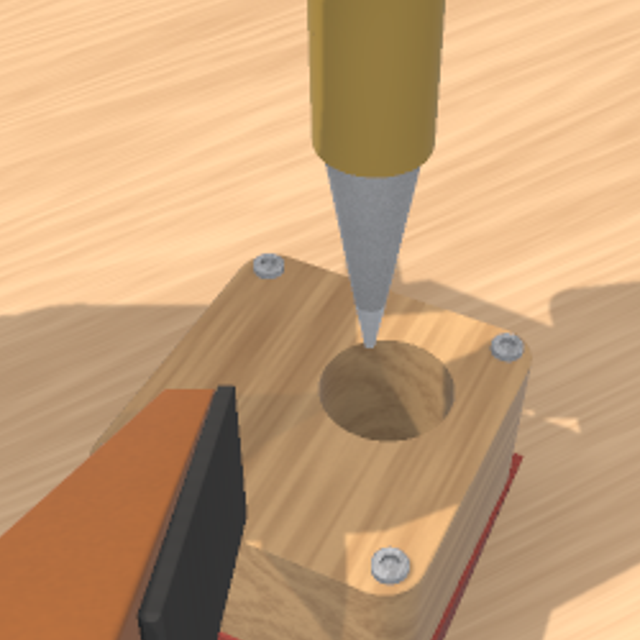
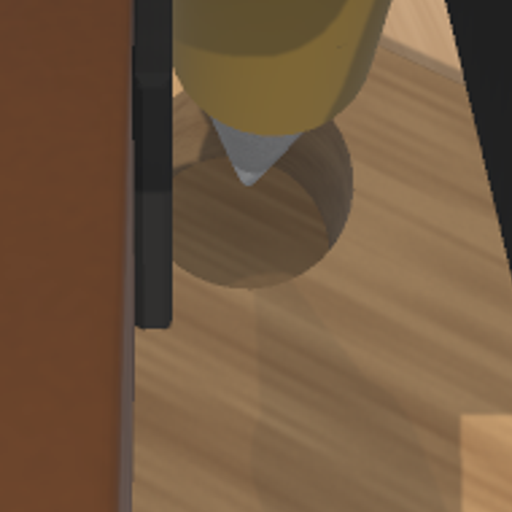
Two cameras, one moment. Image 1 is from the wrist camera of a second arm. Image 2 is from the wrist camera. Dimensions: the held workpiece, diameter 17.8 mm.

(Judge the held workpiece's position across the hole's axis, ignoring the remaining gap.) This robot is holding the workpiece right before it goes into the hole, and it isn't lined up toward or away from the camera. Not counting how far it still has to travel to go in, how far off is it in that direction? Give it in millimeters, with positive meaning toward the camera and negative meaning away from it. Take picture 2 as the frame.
+3.4 mm
